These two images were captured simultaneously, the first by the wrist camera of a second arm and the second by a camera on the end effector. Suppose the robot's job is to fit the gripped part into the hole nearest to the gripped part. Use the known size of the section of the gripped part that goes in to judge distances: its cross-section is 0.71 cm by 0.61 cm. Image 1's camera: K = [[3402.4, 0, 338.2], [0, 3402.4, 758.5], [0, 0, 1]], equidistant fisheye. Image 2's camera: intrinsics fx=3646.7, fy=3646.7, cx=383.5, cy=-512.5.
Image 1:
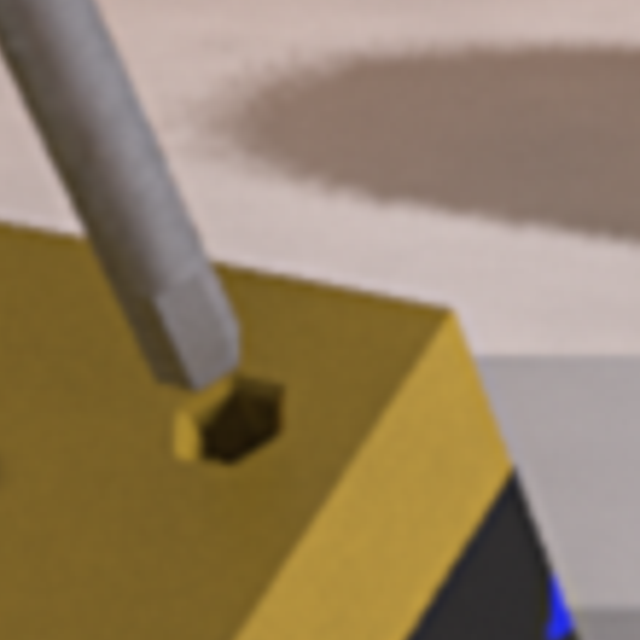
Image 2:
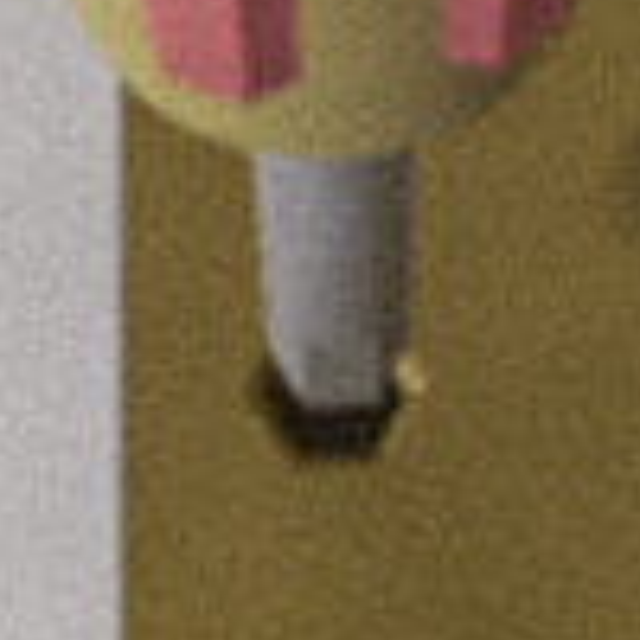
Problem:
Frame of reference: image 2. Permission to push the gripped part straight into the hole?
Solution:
Yes. It's lined up and straight, so push it straight in.
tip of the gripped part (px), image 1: (199, 360)
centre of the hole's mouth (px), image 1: (230, 420)
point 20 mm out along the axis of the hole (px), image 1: (140, 223)
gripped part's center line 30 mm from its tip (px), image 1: (56, 45)
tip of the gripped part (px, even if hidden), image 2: (339, 347)
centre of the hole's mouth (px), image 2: (335, 388)
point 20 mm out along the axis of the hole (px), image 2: (330, 250)
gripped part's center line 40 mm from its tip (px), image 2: (330, 21)
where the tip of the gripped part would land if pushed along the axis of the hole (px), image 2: (340, 388)
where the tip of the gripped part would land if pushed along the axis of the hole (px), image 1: (227, 420)
